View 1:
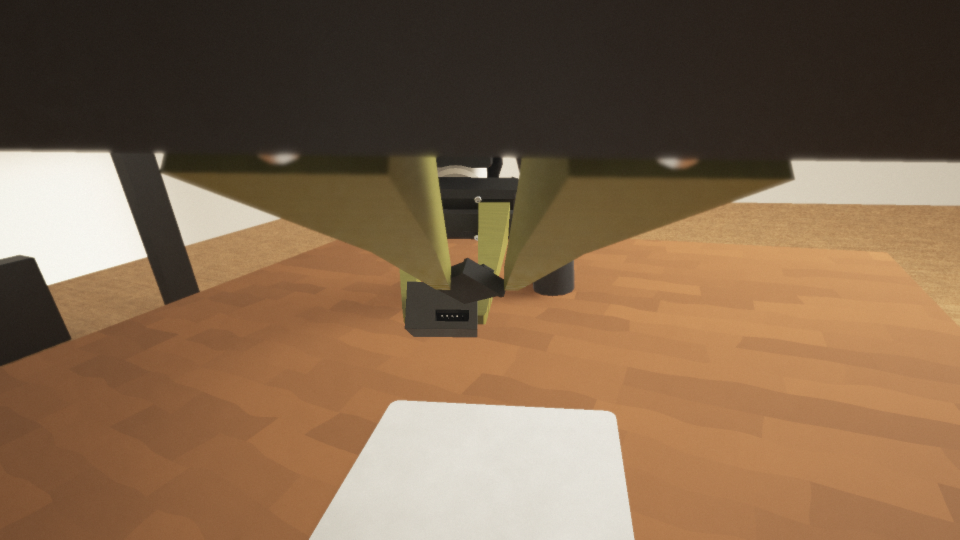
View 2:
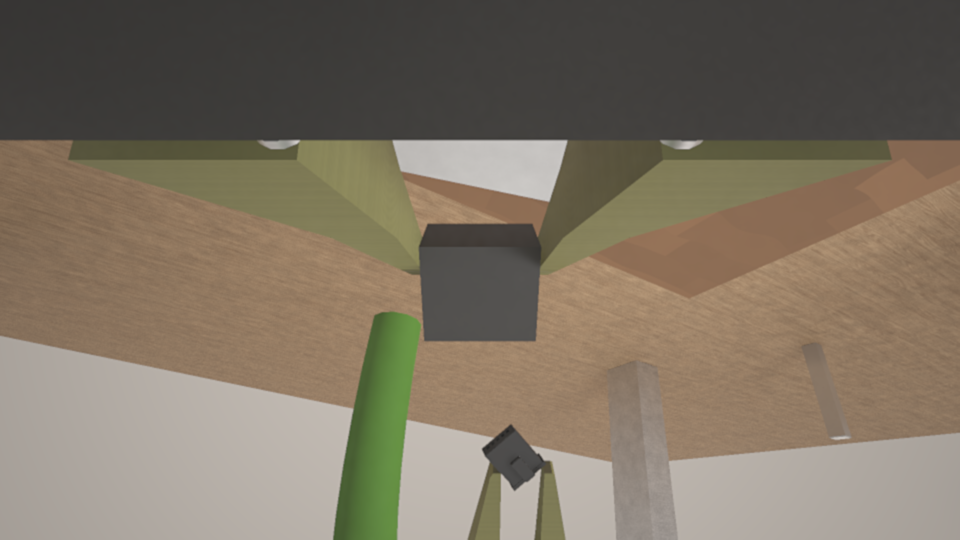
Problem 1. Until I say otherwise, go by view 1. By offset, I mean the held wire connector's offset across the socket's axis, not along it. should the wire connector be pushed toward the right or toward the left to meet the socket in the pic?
toward the left
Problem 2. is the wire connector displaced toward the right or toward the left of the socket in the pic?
toward the right
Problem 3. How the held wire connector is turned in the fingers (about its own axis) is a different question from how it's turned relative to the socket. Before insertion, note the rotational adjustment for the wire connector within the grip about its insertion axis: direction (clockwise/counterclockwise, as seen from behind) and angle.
Counterclockwise, 20°
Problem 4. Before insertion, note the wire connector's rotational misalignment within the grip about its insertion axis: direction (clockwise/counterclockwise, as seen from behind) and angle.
Clockwise, 20°
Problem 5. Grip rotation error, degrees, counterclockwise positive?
-20°
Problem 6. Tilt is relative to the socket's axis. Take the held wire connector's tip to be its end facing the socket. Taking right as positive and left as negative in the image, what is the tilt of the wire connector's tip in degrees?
-34°
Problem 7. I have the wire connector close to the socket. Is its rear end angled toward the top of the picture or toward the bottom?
Bottom
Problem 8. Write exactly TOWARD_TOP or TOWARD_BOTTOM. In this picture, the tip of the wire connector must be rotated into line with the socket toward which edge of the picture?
TOWARD_BOTTOM
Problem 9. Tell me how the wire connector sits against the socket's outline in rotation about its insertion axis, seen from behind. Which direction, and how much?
Clockwise, 19 degrees
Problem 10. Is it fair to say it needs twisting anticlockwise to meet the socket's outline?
Yes
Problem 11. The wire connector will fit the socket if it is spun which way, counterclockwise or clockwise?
counterclockwise
